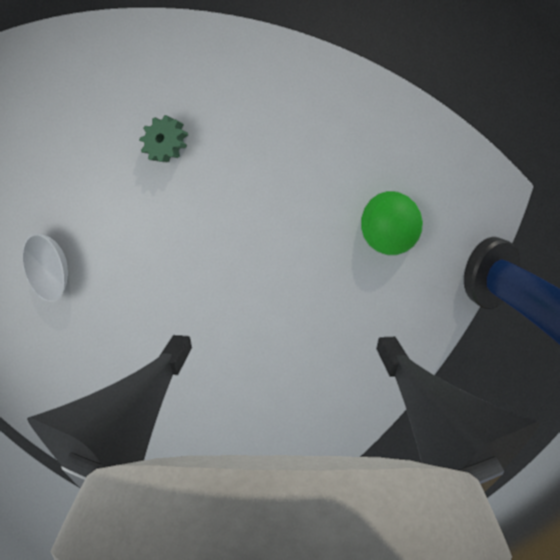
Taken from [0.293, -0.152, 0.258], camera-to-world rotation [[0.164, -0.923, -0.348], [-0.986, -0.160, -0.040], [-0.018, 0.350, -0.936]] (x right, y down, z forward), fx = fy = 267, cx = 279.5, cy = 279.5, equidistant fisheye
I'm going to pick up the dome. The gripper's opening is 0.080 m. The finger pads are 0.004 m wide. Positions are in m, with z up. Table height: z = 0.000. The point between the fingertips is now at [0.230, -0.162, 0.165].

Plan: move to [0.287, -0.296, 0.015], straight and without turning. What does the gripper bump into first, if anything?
The dome

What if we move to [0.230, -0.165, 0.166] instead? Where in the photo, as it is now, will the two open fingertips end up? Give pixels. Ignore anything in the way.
[198, 344] and [383, 344]

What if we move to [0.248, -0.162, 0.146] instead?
[204, 287] and [376, 288]

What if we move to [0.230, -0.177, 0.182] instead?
[215, 373] and [420, 369]

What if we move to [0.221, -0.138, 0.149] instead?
[157, 330] and [314, 335]
